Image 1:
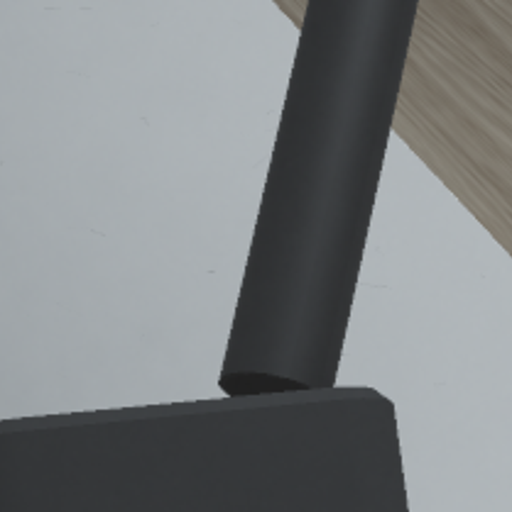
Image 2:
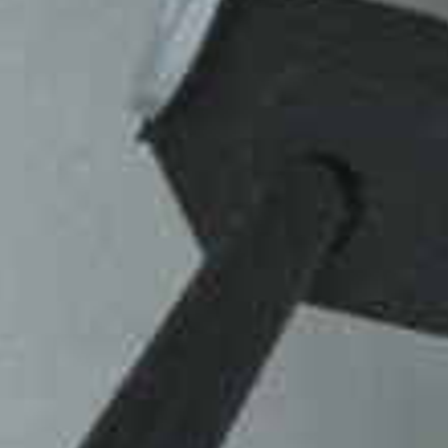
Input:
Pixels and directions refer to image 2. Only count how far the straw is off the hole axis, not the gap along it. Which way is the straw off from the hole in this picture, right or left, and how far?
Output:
Left, 1.9 mm

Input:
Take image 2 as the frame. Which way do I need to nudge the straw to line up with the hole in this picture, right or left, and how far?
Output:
Right, 1.9 mm

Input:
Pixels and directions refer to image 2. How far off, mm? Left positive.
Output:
1.9 mm

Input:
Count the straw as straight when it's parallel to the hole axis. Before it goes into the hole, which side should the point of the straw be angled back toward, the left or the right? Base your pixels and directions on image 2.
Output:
It should be angled back toward the left.

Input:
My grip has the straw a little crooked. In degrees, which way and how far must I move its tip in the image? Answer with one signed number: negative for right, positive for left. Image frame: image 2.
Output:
21.4°

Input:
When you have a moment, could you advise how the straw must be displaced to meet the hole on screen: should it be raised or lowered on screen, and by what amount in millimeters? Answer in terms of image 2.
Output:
Lowered, 1.1 mm

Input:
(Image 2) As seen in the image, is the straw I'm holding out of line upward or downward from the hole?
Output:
upward

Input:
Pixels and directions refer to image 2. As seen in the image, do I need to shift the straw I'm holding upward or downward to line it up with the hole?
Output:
downward
